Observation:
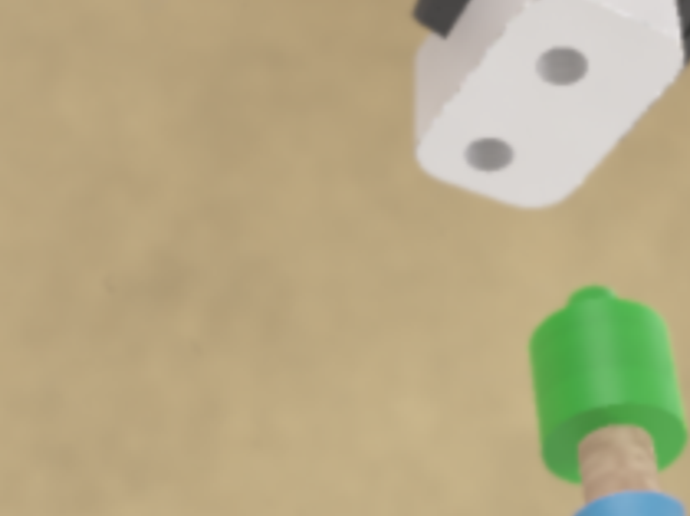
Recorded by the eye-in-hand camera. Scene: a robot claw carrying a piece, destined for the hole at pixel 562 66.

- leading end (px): [591, 301]
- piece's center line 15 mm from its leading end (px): [608, 405]
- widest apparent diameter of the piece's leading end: 53 px
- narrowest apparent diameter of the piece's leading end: 33 px
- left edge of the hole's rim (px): [535, 68]
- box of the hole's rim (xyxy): [535, 47, 588, 85]
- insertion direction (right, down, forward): [-0.12, -0.82, 0.56]
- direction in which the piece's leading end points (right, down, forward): [-0.18, -0.79, 0.59]
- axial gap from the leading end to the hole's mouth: 28 mm
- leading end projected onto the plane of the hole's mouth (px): [576, 124]
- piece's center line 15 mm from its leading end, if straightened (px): [601, 409]
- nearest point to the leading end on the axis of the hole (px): [577, 246]

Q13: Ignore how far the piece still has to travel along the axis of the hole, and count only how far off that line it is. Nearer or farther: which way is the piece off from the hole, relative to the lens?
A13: Farther
